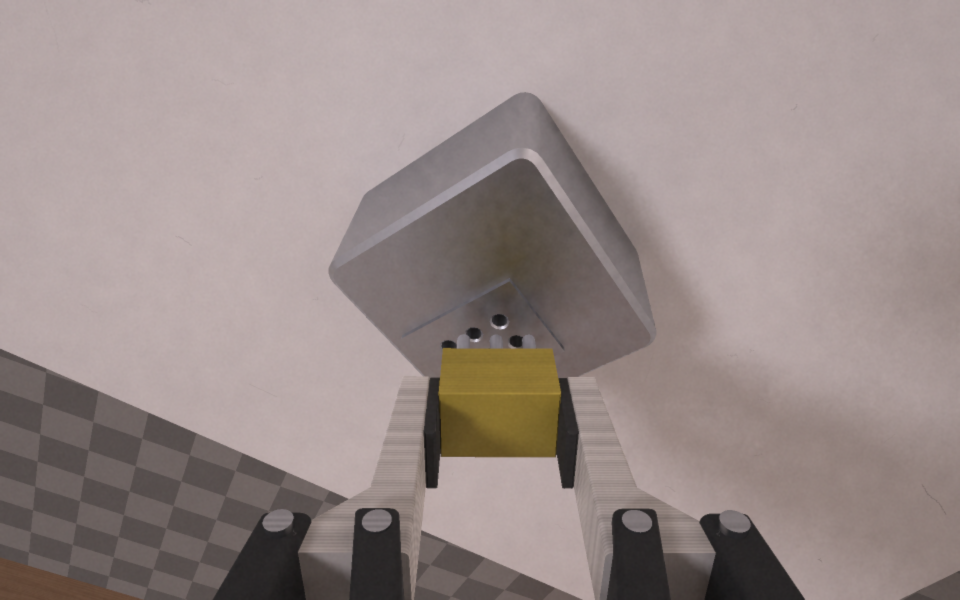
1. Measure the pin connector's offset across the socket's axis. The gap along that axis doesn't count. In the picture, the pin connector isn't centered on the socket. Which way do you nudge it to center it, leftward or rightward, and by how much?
Leftward, 3.6 mm
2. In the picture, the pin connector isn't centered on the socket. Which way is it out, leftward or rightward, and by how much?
Rightward, 3.6 mm
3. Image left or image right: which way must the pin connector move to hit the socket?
Image left
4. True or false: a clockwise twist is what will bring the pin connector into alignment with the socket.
False
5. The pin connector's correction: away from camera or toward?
Away from the camera.
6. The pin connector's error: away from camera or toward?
Toward the camera.
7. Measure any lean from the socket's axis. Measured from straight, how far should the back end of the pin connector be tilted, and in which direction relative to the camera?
9°, away from the camera
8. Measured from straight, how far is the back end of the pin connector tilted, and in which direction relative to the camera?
9°, toward the camera
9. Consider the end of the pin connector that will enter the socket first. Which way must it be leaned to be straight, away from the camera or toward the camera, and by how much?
Toward the camera, 9°
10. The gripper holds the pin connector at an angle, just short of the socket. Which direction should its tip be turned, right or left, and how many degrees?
Right, 4 degrees
